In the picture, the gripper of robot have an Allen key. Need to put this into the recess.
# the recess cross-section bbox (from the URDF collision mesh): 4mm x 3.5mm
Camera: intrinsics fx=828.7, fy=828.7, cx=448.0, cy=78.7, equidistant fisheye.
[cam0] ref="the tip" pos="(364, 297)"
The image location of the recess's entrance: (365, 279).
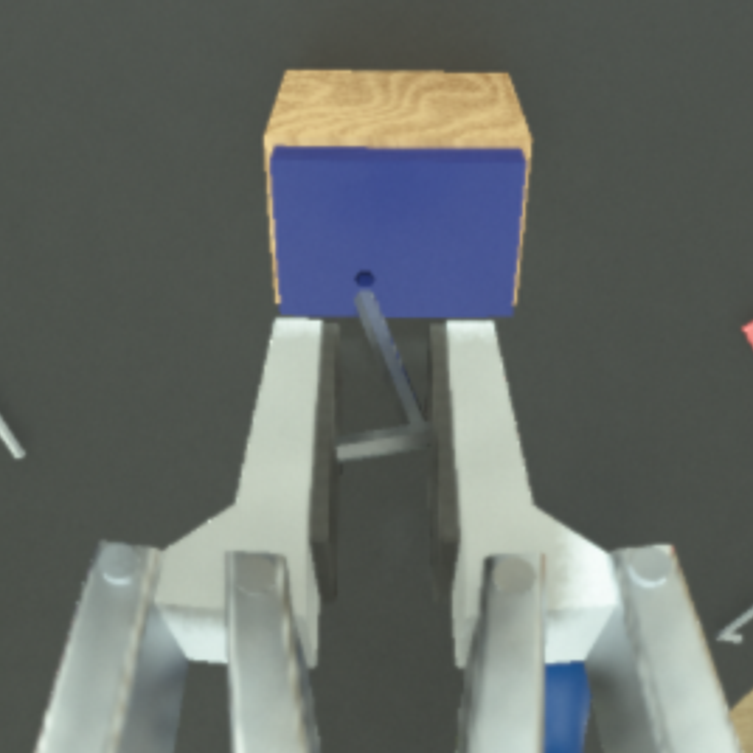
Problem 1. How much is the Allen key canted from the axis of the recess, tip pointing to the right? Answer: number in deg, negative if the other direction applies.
-14
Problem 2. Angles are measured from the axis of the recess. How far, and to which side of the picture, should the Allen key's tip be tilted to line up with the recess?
14° to the right
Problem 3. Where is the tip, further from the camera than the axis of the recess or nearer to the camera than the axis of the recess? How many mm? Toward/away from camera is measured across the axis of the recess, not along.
nearer, 4.0 mm
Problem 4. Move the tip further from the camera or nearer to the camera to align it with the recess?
further
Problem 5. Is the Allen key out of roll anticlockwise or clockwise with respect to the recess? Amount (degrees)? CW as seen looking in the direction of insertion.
Can't tell exactly from this view: probably between 13 degrees clockwise and 26 degrees anticlockwise. A closer look or another angle would help.
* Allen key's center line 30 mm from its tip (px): (413, 421)
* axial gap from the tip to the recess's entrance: 11.0 mm
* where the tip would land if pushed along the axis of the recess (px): (365, 261)
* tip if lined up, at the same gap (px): (363, 316)
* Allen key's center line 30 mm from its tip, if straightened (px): (359, 424)
